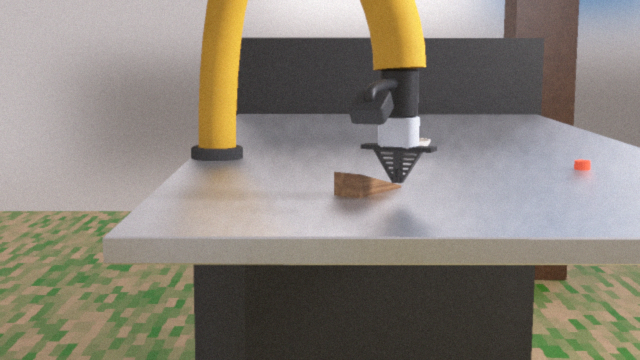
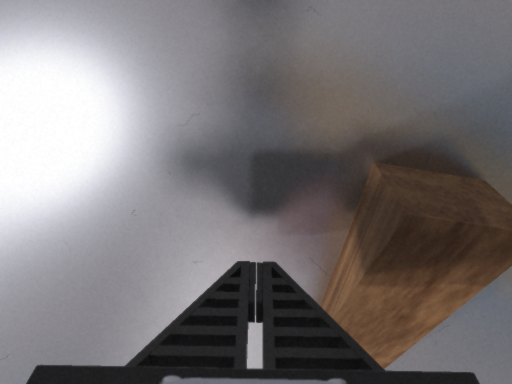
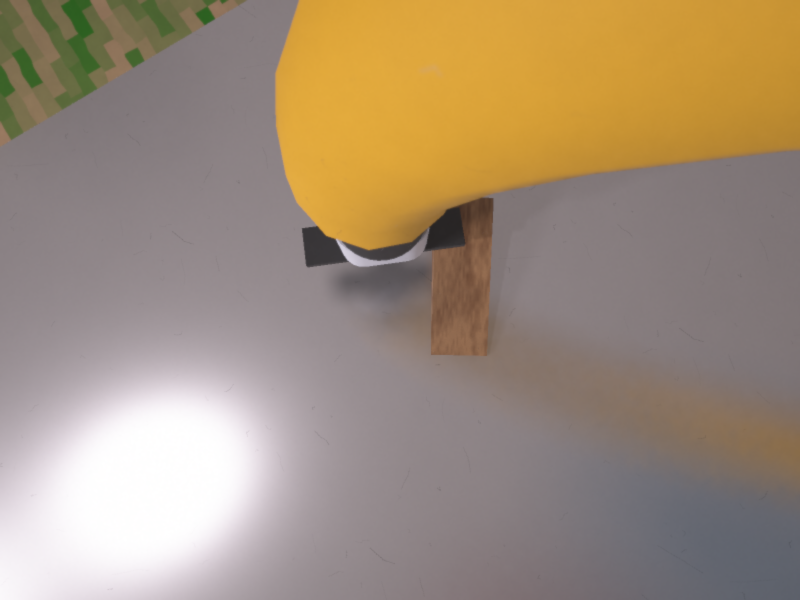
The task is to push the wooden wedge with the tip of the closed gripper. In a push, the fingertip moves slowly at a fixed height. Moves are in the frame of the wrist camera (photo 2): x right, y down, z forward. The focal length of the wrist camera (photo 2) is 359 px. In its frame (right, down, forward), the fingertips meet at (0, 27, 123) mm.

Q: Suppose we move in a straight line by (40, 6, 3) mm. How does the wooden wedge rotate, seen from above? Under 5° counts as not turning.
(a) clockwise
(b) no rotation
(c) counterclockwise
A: b

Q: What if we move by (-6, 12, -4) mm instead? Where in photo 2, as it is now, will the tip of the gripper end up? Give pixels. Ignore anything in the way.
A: (238, 311)

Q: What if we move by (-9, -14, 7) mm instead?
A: (230, 229)

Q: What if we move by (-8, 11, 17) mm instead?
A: (235, 290)

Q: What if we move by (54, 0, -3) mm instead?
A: (418, 273)

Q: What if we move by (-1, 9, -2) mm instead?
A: (253, 301)
